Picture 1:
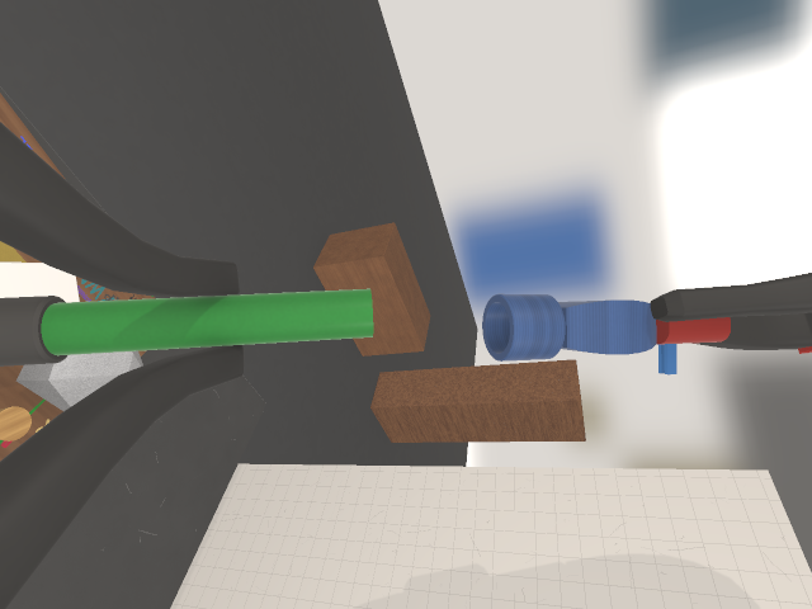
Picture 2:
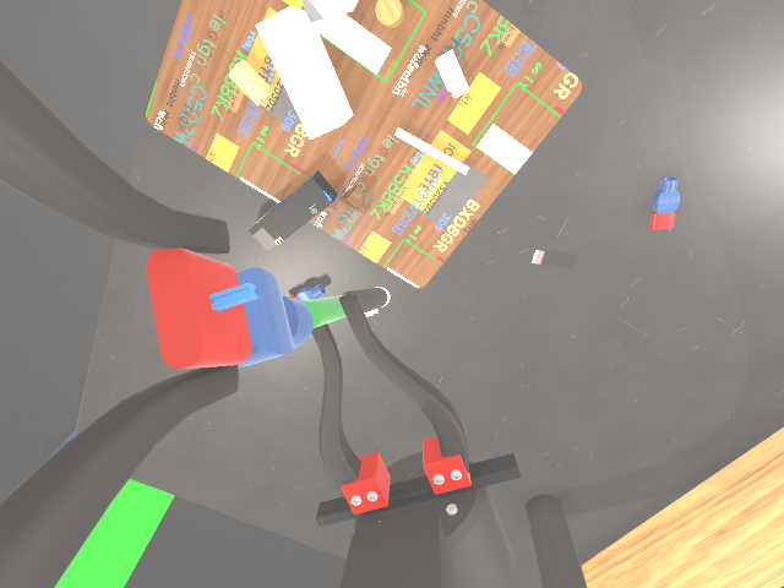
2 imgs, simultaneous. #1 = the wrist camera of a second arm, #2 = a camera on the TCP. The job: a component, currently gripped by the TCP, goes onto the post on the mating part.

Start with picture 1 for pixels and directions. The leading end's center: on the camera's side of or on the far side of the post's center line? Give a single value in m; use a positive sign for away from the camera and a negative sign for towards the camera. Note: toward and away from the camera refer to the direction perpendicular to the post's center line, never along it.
-0.0013

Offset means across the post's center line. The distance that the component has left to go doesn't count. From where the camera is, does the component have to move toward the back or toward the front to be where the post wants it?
back

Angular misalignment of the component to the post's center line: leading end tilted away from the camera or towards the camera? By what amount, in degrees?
9° towards

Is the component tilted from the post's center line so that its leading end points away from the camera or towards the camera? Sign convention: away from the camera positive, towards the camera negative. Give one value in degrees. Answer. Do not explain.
-9

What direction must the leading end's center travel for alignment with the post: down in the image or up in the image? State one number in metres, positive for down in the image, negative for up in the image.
-0.0044

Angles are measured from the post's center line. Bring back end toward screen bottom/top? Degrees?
Toward screen top, 2°
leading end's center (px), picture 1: (496, 327)
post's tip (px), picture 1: (371, 313)
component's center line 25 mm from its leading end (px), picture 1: (596, 325)
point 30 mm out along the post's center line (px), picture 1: (511, 305)
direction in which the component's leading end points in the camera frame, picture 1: [-0.96, 0.00, -0.28]
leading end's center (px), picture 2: (290, 323)
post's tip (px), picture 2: (306, 315)
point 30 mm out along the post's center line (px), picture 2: (269, 324)
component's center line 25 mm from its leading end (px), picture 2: (247, 317)
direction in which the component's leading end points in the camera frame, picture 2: [0.17, 0.13, 0.98]
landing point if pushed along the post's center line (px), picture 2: (319, 315)
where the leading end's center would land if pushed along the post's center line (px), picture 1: (372, 334)
